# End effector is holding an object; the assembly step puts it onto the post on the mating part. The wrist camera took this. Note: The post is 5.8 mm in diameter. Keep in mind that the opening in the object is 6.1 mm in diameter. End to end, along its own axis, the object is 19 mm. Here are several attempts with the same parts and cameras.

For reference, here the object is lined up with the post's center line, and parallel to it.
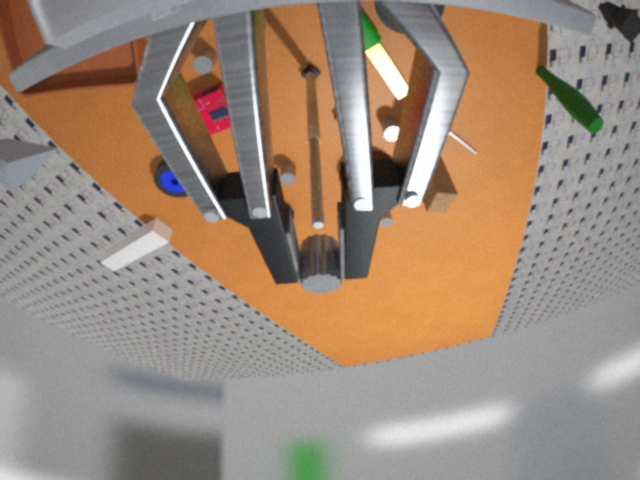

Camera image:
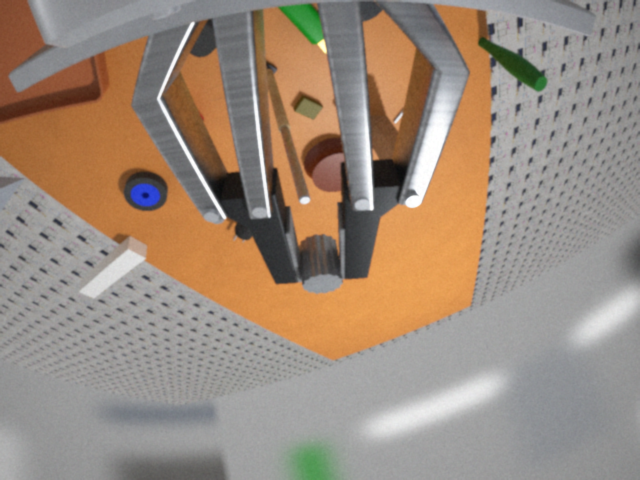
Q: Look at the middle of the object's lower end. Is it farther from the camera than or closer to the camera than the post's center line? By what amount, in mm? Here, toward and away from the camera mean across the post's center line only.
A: 0 mm

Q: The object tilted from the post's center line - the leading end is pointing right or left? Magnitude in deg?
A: right, 7.4°
